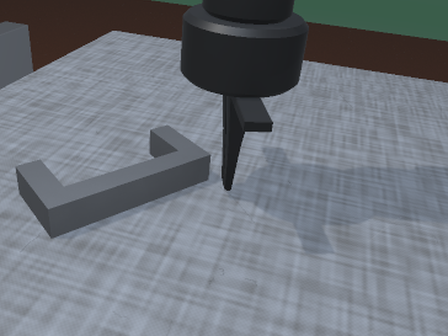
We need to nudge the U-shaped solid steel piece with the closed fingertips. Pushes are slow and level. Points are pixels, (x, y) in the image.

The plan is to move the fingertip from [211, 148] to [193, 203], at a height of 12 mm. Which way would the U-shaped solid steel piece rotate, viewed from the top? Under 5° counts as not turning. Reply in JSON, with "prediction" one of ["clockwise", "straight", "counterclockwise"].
{"prediction": "clockwise"}
